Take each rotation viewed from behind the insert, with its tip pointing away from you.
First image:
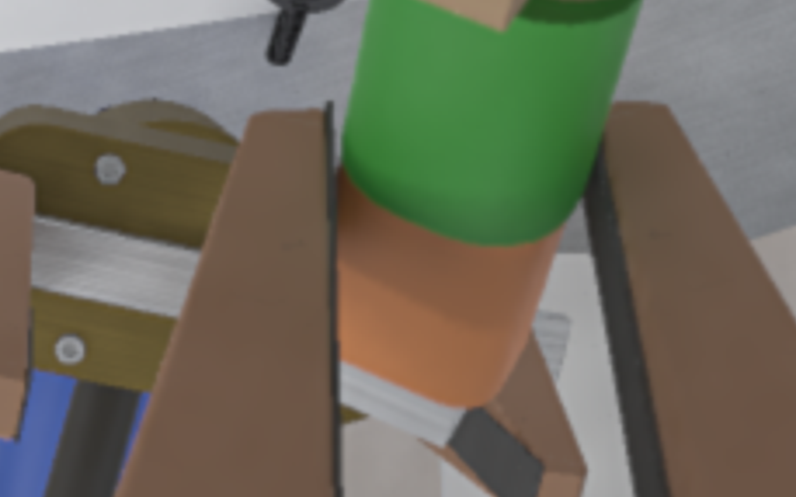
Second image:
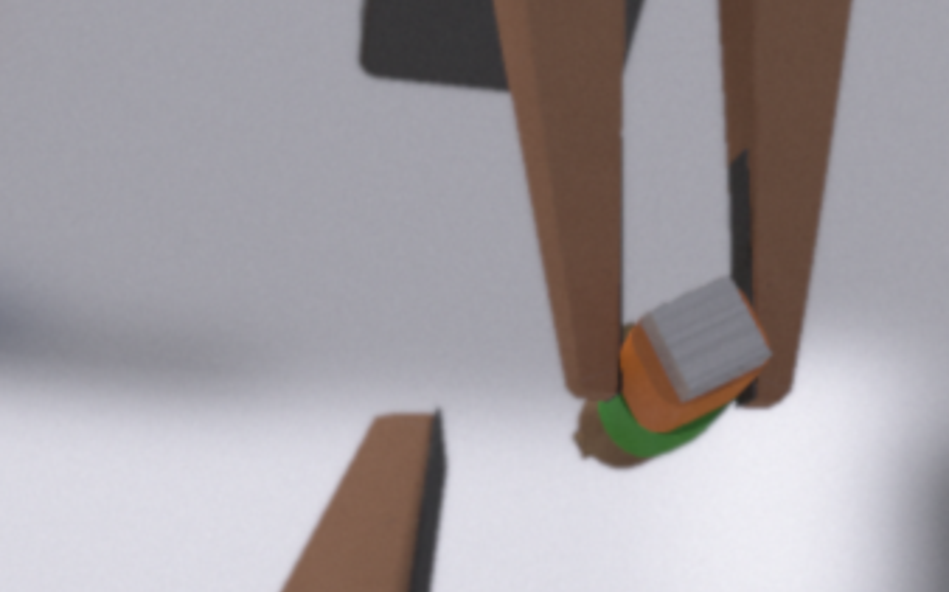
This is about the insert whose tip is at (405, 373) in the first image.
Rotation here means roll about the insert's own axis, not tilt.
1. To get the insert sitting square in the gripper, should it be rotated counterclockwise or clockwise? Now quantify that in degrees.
27° counterclockwise
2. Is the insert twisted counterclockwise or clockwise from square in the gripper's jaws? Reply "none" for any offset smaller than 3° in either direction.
clockwise
